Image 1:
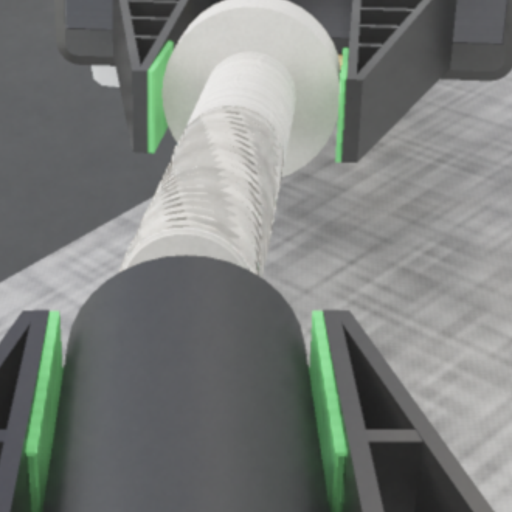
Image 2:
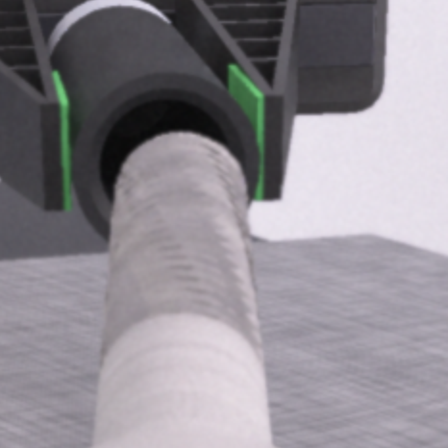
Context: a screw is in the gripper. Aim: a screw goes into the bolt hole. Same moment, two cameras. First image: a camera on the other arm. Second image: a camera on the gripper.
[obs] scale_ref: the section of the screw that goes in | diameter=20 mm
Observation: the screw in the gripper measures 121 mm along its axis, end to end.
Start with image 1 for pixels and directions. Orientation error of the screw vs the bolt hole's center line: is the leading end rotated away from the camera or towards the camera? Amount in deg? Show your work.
Leading end at [186, 295]
50 mm back along its center line: [223, 180]
If it were straight, that would be at [186, 148]
The difference has a component of 30.9 px away from the camera
At about 5.33 px/mm, that's 30.9 / 5.33 = 5.8 mm
Its back end leans asin(5.8 / 50) = 7° that way, so its leading end points towards the camera
So: Towards, 7°
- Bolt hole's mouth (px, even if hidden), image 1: [186, 360]
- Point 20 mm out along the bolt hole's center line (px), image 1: [186, 282]
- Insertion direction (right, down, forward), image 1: [0.00, 0.52, -0.85]
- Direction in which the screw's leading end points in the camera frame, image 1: [-0.13, 0.42, -0.90]
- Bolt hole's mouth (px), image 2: [167, 168]
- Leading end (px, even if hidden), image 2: [180, 193]
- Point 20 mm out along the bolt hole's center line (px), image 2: [183, 200]
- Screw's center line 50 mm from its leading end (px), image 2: [181, 340]
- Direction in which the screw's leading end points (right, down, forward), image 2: [0.01, -0.52, 0.86]
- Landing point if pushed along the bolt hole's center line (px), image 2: [167, 168]
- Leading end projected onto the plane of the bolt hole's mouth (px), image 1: [186, 360]
